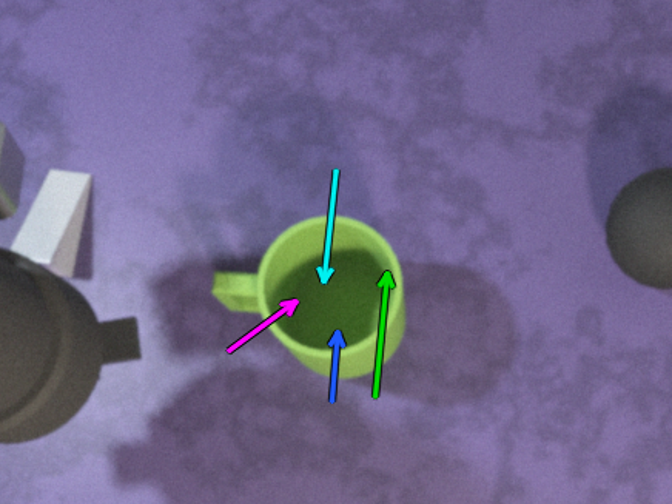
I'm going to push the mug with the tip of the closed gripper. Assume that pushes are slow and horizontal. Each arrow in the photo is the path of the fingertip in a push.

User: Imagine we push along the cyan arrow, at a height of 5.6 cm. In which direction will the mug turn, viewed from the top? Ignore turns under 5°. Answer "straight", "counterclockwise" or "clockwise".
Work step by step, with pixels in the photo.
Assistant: The push goes from [336, 171] to [324, 281].
In the photo, it goes mostly down.
The center of mass is at [328, 303]. Projected to the push's height, it's at [323, 295].
The push's line passes through the center of mass.
Pushing down, through the center of mass, slides it with almost no turn.
Answer: straight
